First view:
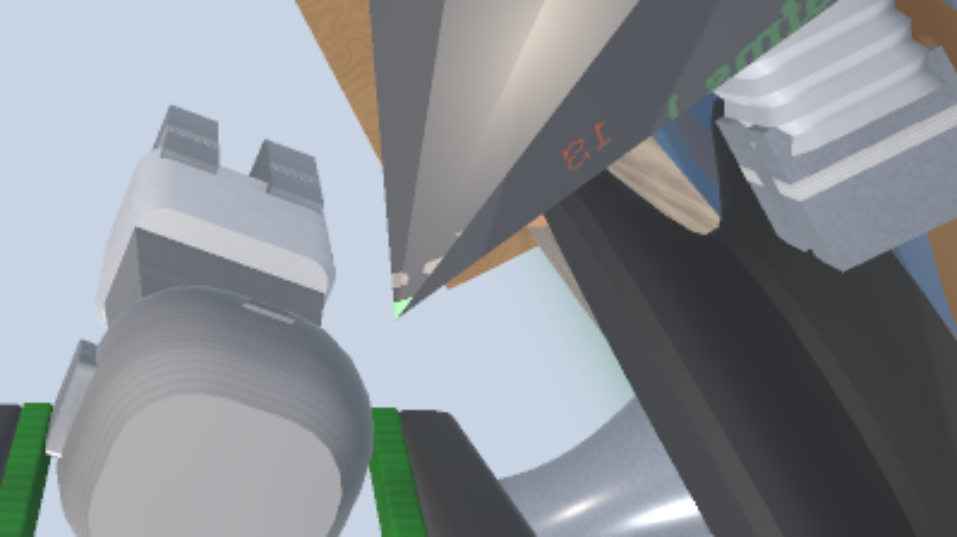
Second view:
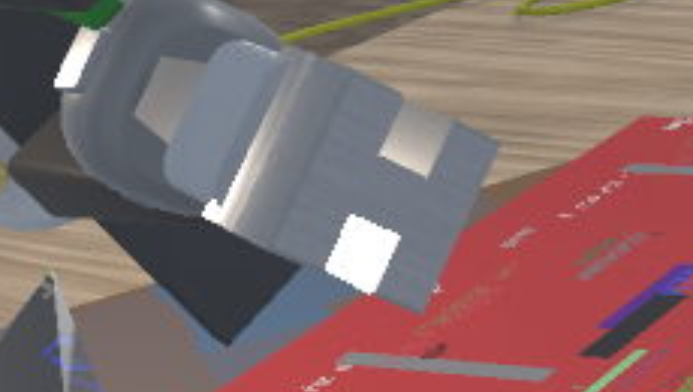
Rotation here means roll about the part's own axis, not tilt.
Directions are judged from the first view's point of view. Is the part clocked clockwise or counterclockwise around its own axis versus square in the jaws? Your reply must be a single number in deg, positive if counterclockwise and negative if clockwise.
-20
